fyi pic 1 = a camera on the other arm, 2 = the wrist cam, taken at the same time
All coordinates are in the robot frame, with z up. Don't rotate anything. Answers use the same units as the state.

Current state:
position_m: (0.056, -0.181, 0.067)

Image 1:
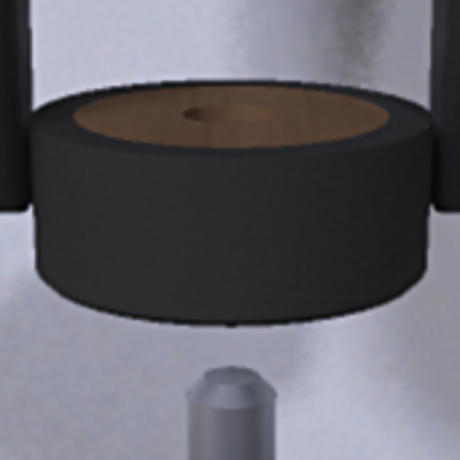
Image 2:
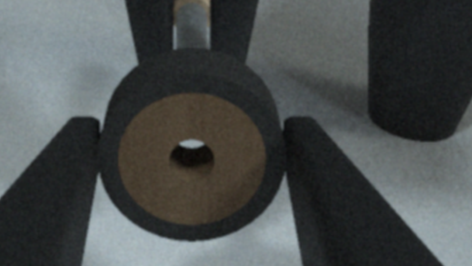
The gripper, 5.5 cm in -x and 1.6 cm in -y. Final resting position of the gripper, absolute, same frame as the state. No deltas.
(0.001, -0.197, 0.067)
